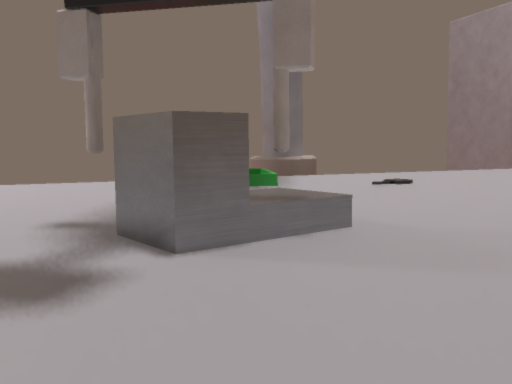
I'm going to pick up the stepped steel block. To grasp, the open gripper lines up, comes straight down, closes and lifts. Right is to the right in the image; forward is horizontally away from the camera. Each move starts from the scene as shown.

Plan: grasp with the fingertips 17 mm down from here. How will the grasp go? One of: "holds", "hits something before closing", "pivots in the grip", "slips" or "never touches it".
slips

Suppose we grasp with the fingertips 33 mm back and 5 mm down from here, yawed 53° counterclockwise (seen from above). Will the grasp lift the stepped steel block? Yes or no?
Yes

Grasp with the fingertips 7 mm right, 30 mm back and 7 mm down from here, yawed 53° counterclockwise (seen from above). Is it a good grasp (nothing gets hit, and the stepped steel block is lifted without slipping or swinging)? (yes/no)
yes

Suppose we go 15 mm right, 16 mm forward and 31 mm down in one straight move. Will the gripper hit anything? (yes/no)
yes

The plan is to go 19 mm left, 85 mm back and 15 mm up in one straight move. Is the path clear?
Yes.
